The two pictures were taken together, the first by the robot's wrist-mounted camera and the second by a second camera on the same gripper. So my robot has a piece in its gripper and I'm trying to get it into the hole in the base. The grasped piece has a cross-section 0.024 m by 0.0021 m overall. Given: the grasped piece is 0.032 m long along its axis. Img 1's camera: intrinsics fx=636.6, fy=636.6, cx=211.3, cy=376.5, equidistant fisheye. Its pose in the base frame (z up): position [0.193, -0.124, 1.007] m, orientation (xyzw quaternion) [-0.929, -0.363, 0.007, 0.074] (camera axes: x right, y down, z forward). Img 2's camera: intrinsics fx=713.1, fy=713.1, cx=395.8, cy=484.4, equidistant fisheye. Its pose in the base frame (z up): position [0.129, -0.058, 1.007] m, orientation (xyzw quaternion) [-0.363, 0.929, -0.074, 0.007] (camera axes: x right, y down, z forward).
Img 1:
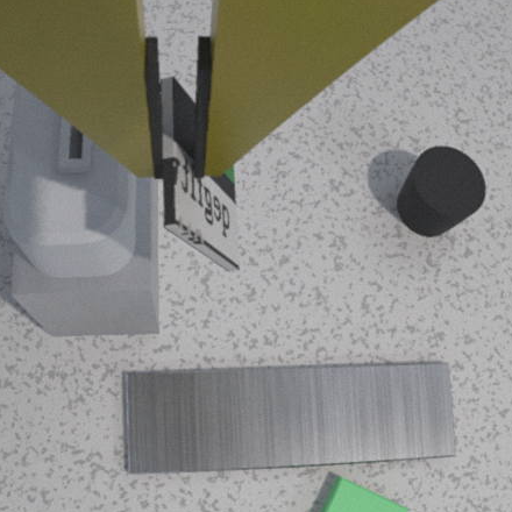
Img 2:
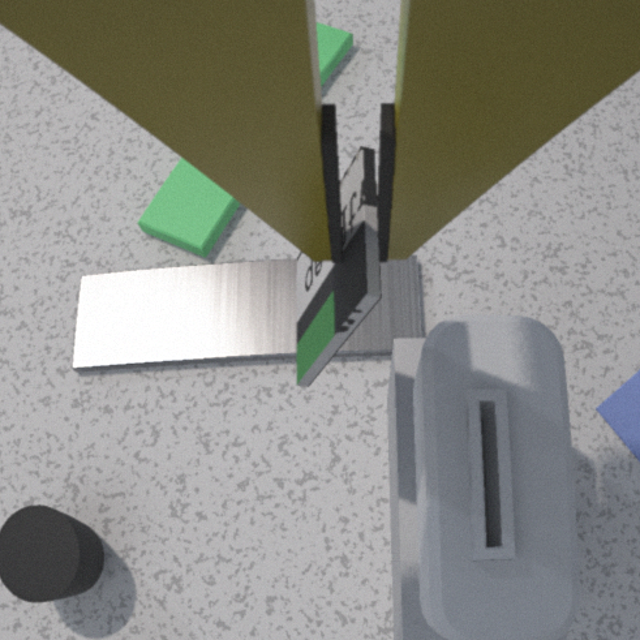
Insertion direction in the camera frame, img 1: [-0.04, 0.14, 0.99]
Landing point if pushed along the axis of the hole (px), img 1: (230, 215)

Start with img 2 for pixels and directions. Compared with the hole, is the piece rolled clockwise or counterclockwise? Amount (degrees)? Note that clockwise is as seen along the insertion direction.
0 degrees
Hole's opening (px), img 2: (491, 472)

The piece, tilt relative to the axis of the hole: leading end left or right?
Left

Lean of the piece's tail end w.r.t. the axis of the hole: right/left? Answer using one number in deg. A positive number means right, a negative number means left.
19
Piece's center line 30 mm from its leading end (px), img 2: (365, 223)
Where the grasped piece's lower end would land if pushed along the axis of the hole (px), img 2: (303, 326)
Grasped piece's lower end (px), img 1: (231, 209)
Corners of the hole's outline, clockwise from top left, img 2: (479, 400), (495, 400), (502, 546), (486, 547)
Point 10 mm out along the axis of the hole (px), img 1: (70, 81)

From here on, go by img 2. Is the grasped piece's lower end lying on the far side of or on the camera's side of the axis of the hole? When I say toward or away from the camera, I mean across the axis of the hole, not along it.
Far side
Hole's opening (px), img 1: (77, 107)

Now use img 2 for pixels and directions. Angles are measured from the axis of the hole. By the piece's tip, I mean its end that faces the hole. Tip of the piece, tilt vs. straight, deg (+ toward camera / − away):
9°

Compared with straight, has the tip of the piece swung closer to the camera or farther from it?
closer
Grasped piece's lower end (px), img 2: (302, 320)
